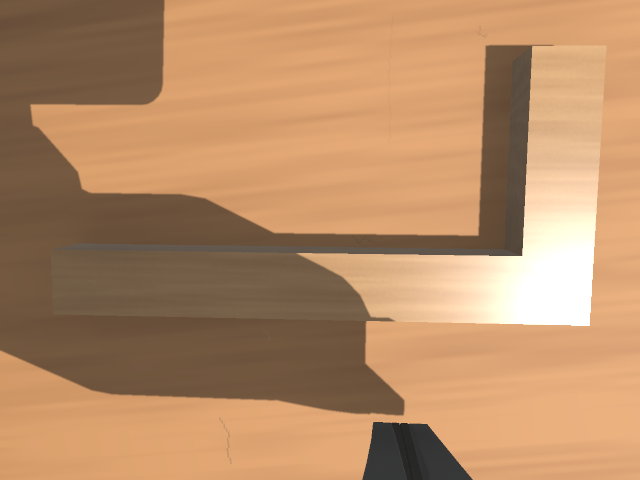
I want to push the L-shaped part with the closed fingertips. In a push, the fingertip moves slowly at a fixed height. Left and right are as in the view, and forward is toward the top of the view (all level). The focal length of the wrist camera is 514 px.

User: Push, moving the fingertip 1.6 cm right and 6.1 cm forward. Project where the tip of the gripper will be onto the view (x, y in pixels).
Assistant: (459, 225)

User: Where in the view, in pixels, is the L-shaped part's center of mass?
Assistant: (377, 248)

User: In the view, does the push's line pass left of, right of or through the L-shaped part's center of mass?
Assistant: Right of it

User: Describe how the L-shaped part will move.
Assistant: It slides, and turns counterclockwise by about 15° (seen from above).
